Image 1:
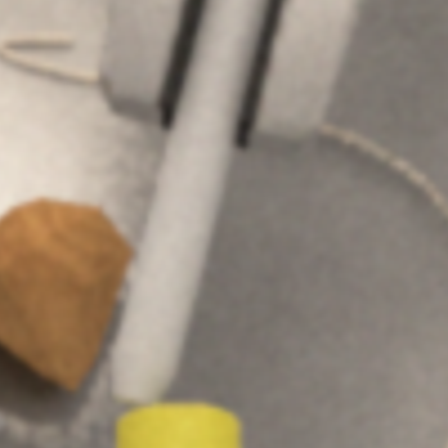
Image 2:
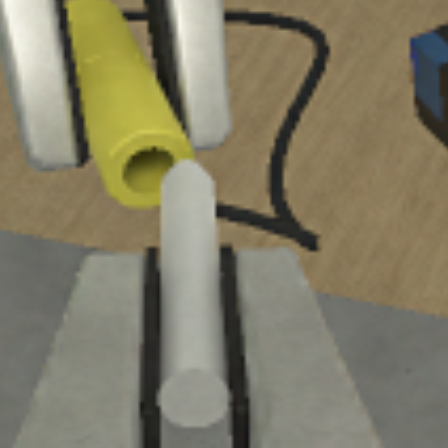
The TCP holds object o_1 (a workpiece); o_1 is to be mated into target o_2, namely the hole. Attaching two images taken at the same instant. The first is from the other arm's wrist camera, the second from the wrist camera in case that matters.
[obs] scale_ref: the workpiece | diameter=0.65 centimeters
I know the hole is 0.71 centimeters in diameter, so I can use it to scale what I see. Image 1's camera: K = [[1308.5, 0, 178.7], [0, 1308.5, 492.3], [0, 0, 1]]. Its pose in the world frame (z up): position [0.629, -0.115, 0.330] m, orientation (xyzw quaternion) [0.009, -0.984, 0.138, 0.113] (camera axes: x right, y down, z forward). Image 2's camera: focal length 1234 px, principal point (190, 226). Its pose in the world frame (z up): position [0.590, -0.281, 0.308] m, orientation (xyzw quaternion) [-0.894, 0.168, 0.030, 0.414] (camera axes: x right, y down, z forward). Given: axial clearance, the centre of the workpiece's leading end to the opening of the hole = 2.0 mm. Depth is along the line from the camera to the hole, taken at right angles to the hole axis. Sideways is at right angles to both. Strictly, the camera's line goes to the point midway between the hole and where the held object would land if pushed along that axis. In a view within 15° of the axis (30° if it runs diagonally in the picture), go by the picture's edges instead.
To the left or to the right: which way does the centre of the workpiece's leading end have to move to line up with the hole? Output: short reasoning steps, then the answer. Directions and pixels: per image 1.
Tip at (134, 402), hole at (178, 421)
Gap along the axis ≈ 2.0 mm
Pushed straight in, it lands at (134, 422)
Its miss has a component of 44.0 px to the left
Scale that way ≈ 10.1 px/mm
Offset = 44.0 / 10.1 = 4.4 mm
Answer: right

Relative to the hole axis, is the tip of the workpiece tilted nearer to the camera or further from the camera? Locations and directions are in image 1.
further

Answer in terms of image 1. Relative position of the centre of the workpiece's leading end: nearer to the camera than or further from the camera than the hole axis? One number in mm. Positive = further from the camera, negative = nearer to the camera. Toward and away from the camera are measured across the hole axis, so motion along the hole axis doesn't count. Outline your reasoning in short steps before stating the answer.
Image 1: tip at (134, 402), hole at (178, 421)
Image 2: tip at (187, 175), hole at (149, 171)
Let g be the gap along the axis, d the offset away from image 1's camera, and s the offset to the right in image 1
s ≈ -4.4 mm
In image 1 it looks 1.9 mm out along the axis: 0.96 g - 0.29 d - 0.01 s = 1.9
In image 2 it looks 2.5 mm out along the axis: 0.59 g + 0.76 d - 0.26 s = 2.5
Solving: g = 2.0 mm, d = 0.2 mm
Answer: 0.2

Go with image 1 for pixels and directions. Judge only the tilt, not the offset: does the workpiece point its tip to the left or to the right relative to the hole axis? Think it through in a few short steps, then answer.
Tip at (134, 402)
30 mm back along its center line: (208, 116)
If it were straight, that would be at (135, 129)
The difference has a component of 72.5 px to the right
At about 9.73 px/mm, that's 72.5 / 9.73 = 7.5 mm
Its rear end leans asin(7.5 / 30) = 14° that way, so its tip points to the left
Answer: left
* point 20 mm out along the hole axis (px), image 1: (177, 235)
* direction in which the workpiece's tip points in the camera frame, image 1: [-0.25, 0.97, -0.06]
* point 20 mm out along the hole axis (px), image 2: (192, 263)
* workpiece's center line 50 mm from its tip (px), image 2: (194, 397)
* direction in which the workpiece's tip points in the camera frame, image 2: [-0.02, -0.45, 0.89]
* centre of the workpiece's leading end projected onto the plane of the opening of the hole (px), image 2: (182, 167)

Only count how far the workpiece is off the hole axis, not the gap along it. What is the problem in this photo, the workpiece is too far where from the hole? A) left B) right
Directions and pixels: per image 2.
B

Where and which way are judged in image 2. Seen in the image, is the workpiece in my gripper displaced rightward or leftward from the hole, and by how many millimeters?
Rightward, 4.0 mm
